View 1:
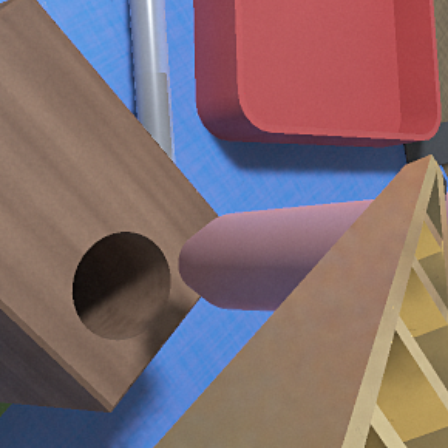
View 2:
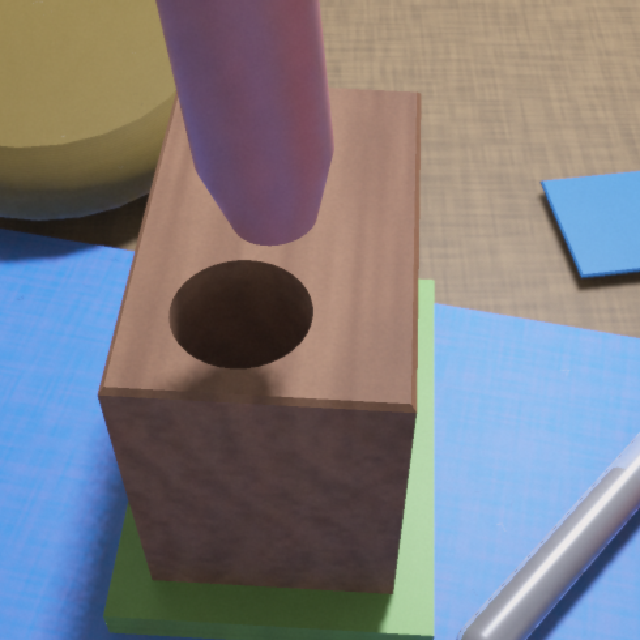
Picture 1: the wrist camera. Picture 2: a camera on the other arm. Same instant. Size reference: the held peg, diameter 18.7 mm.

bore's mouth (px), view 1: (123, 285)
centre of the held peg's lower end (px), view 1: (205, 261)
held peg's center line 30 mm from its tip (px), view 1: (289, 259)
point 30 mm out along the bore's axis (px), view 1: (209, 280)
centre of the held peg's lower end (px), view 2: (274, 217)
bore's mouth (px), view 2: (241, 312)
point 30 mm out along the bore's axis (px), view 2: (227, 166)
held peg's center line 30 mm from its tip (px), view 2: (242, 21)
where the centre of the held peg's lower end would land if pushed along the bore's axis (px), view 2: (279, 318)
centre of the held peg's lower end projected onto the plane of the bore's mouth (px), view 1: (145, 266)
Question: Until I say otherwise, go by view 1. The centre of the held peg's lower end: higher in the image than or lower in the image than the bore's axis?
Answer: higher
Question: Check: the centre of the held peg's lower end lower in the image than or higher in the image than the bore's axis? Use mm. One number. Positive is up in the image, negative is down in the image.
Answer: 4
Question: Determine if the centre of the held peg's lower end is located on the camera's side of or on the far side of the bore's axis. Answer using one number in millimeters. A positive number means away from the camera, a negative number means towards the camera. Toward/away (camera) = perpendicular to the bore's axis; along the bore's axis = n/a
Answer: 5
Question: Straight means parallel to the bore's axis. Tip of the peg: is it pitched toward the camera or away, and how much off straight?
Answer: Away, 6°
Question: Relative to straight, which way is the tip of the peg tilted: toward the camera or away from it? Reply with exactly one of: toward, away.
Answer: away
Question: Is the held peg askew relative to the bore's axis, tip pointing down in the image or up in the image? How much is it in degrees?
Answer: up, 2°
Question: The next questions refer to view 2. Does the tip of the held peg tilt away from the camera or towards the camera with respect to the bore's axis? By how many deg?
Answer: towards, 4°
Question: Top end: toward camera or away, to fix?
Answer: toward
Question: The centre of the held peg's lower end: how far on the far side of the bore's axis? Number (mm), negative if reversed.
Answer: -2
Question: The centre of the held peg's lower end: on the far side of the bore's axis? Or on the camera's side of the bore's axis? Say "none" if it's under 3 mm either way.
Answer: none
